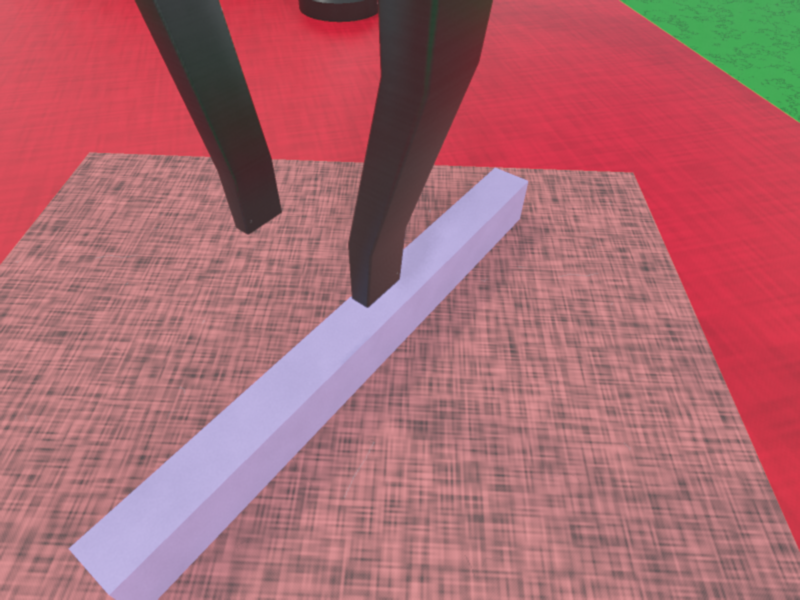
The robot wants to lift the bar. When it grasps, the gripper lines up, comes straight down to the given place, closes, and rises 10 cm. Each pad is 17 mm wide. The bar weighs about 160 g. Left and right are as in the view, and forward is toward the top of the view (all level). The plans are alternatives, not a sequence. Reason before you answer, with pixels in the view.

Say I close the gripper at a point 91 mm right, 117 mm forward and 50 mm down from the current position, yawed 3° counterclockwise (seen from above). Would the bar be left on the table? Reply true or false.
Open fingertips: [468, 164] and [545, 194]
Their height above the table: 36 mm
Way in: clear.
Between the pads: nothing. They close 7 mm short of it.
Answer: true

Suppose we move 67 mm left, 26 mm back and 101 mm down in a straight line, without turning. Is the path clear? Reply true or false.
Path of the gripper's tip: [314, 251] to [184, 453]
Height above the table: 85 mm to -16 mm
After 70 mm, a finger hits the bar at [290, 397].
Answer: false

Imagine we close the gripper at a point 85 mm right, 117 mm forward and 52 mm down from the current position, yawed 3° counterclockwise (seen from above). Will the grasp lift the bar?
Open fingertips: [457, 168] and [533, 198]
Their height above the table: 33 mm
Way in: clear.
Between the pads: nothing. They close 5 mm short of it.
Answer: No

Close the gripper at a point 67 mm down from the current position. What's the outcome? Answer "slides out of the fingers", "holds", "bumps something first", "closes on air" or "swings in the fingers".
Open fingertips: [290, 337] and [372, 393]
Their height above the table: 18 mm
Way in: clear.
The fingers overlap it by 10 mm from their tips.
Width at the pads: 22 mm
Once gripped, the pads press on it head-on.
Weight: about 160 g
Center of mass: [366, 331], 27 mm horizontally from the middle of where it's gripped
The pads can hold that.
Answer: holds
